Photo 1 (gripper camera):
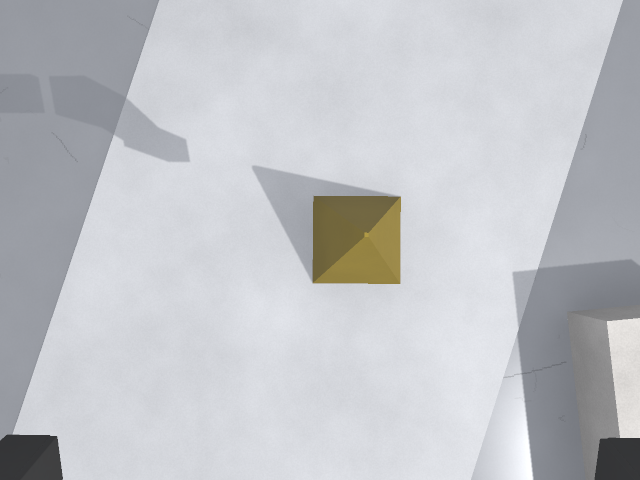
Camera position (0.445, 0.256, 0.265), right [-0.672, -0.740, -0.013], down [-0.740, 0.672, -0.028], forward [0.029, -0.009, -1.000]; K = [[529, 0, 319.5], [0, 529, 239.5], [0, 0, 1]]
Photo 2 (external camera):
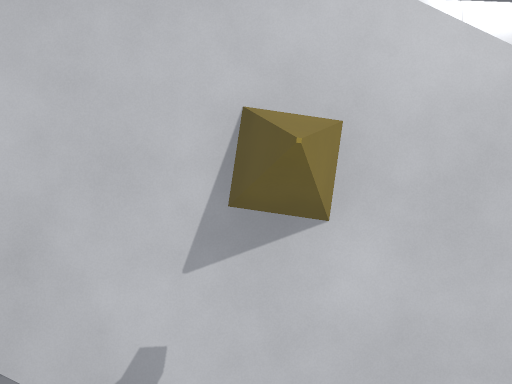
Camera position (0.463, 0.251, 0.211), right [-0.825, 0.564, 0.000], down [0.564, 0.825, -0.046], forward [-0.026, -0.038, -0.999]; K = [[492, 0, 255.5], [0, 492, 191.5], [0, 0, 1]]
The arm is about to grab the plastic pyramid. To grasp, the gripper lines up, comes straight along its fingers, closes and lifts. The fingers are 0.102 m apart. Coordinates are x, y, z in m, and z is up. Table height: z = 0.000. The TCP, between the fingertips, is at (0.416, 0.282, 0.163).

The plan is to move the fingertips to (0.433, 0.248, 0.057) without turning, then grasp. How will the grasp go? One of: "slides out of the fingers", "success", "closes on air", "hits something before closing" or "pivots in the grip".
closes on air
